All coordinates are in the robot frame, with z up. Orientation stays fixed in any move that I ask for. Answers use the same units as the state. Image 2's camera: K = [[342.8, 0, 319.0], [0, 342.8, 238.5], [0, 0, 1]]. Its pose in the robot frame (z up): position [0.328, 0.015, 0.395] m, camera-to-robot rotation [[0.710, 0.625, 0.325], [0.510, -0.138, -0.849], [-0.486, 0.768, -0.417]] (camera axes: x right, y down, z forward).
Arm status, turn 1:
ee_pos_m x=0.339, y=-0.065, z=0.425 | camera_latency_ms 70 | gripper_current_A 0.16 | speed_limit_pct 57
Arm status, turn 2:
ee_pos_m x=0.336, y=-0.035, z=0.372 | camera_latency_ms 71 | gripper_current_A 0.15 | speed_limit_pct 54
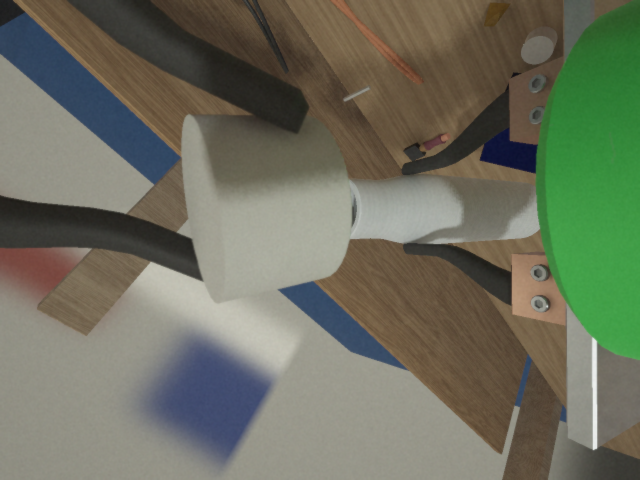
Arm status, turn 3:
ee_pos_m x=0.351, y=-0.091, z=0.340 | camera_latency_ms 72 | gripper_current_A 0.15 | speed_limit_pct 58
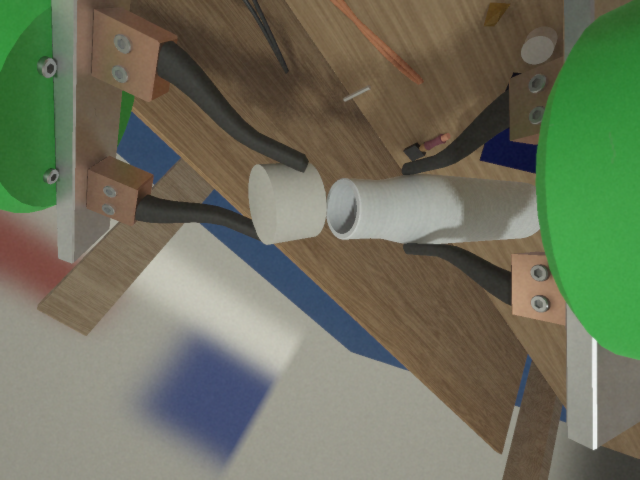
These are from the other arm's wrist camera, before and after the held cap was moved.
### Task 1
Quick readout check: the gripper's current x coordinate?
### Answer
0.351 m
